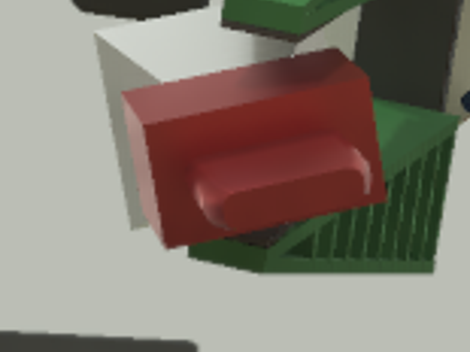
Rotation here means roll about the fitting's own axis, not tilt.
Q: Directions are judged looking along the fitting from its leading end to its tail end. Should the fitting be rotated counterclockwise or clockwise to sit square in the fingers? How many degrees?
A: clockwise, 17.3°

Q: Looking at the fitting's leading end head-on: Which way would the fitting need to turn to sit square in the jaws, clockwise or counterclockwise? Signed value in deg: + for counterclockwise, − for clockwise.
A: -17.3

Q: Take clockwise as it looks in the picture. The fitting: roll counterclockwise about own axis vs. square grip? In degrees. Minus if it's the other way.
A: 17.3

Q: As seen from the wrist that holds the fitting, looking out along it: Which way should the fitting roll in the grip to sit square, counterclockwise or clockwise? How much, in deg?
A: counterclockwise, 17.3°

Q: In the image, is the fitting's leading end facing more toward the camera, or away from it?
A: toward
